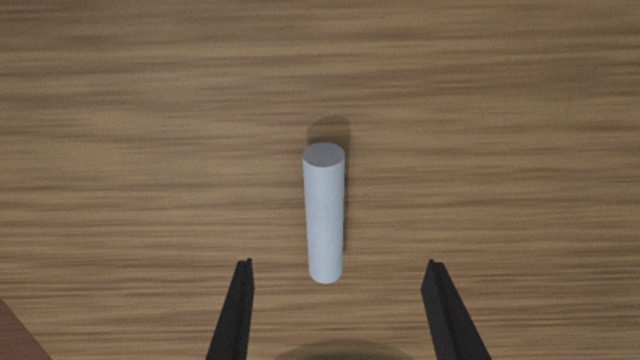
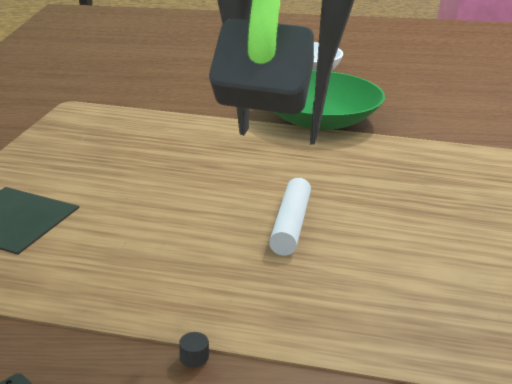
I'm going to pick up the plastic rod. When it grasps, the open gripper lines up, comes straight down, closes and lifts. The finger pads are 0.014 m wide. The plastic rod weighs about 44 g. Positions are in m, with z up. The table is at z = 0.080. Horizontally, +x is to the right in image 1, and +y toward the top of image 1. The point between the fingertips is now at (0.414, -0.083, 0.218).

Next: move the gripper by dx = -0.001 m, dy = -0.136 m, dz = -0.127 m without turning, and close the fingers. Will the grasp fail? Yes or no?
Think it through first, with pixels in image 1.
Open fingertips: (289, 249) and (356, 250)
Their height above the table: 0.011 m
Way in: clear.
The fingers overlap it by 0.013 m from their tips.
Width at the pads: 0.024 m
Once gripped, the pads press on it head-on.
Weight: about 44 g
Center of mass: (324, 218), 0.032 m horizontally from the middle of where it's gripped
The pads can hold that.
Answer: No
